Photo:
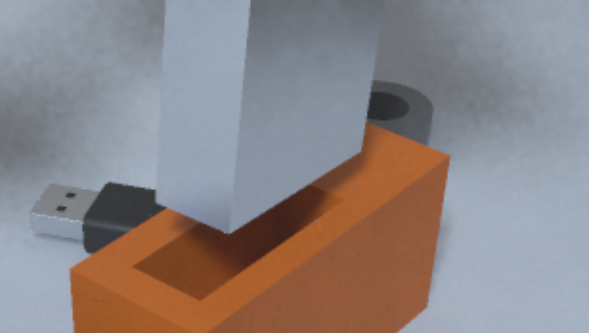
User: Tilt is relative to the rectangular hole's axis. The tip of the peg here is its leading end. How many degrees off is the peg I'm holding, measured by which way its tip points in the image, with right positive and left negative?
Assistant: -3°
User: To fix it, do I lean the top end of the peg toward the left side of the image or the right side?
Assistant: Left side
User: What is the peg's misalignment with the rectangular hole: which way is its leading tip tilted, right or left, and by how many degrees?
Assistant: Left, 3 degrees
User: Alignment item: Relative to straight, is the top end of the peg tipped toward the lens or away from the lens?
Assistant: The top end is tipped 4° away from the lens.
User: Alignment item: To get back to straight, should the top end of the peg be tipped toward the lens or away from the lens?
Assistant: The top end should be tipped 4° toward the lens.
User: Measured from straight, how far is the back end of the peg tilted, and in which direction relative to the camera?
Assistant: 4°, away from the camera
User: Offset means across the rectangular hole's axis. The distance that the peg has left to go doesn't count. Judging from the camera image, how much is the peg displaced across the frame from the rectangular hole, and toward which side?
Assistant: 2.9 mm toward the right
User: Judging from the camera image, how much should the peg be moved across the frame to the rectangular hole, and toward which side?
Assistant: 2.9 mm toward the left
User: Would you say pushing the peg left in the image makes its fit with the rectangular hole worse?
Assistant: No
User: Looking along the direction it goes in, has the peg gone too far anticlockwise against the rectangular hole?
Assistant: Yes
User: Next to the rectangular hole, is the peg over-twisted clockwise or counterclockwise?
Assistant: counterclockwise
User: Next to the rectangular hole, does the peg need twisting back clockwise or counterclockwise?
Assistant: clockwise
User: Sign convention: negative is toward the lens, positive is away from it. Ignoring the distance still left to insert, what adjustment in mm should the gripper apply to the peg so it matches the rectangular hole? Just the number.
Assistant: -1.0
